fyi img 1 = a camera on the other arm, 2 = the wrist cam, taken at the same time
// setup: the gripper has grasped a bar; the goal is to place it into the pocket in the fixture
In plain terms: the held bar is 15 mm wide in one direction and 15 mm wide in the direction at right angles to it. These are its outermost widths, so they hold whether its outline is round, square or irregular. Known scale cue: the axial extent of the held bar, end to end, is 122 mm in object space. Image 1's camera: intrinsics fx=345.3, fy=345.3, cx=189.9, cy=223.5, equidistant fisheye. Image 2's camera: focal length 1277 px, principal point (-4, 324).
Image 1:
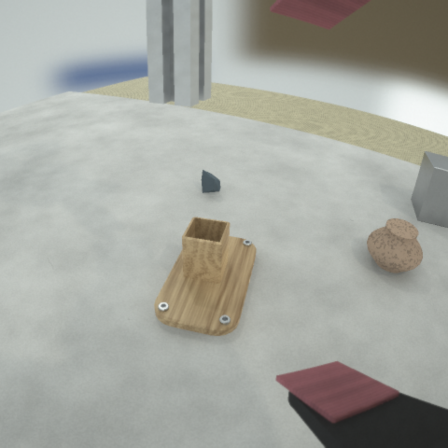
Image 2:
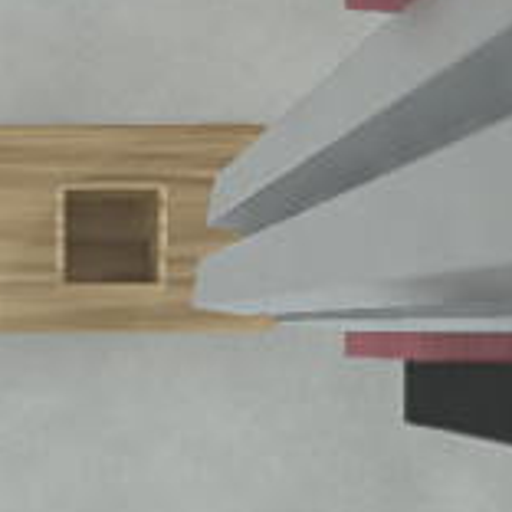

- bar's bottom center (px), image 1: (180, 99)
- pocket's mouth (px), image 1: (206, 229)
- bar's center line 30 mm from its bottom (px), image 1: (180, 9)
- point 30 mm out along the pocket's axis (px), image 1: (207, 167)
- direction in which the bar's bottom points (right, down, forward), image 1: [0.00, 0.83, 0.56]
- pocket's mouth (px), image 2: (111, 236)
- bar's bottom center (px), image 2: (267, 253)
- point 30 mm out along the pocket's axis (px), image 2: (120, 225)
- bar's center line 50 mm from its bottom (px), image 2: (378, 216)
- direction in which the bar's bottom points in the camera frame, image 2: [0.05, 0.00, 1.00]
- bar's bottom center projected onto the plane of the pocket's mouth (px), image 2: (205, 268)
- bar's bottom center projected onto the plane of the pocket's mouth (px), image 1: (185, 247)
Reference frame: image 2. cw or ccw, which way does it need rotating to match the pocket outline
ccw
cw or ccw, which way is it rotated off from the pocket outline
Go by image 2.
cw
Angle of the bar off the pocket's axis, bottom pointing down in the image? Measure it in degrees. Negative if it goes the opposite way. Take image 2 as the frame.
1
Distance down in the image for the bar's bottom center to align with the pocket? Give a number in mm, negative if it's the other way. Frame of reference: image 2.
-5.2
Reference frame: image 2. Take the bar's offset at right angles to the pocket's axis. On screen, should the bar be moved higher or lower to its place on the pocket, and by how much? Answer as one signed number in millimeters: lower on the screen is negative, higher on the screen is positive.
+5.2 mm
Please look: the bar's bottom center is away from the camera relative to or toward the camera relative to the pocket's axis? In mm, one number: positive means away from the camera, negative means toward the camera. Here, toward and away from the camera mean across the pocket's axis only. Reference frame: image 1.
-13.1
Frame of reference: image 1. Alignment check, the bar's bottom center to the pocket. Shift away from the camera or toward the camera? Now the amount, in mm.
away, 13.1 mm
